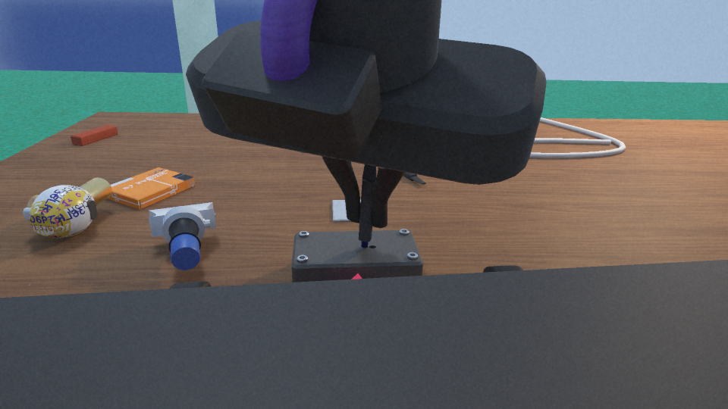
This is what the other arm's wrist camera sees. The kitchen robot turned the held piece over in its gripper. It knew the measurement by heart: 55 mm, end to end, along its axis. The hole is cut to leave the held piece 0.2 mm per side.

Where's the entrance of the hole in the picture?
[372, 246]
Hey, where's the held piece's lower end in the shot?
[364, 246]
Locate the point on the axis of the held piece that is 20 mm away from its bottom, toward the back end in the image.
[366, 214]
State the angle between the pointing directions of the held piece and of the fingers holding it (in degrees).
18
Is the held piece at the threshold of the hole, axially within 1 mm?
yes
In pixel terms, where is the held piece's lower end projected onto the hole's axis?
[372, 246]
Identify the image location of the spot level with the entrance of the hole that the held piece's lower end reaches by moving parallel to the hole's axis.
[364, 246]
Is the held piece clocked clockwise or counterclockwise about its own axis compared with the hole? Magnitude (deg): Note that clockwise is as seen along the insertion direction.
Unclear from this view: probably between 60 degrees clockwise and 6 degrees counterclockwise. I'd look again from closer, or from another side.
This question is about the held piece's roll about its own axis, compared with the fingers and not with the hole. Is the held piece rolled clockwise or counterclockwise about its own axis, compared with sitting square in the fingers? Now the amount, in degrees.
Hard to tell from this view: somewhere between 49 degrees clockwise and 17 degrees counterclockwise. I'd look again from closer, or from another side.
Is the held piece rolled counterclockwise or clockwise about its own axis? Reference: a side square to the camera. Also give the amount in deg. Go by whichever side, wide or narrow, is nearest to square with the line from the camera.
Hard to tell from this view: somewhere between 23 degrees clockwise and 43 degrees counterclockwise. I'd look again from closer, or from another side.
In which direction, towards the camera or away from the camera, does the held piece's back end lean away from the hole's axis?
towards
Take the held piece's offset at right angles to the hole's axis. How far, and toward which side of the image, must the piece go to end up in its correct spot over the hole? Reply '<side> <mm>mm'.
right 4mm
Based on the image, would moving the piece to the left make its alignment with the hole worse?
Yes
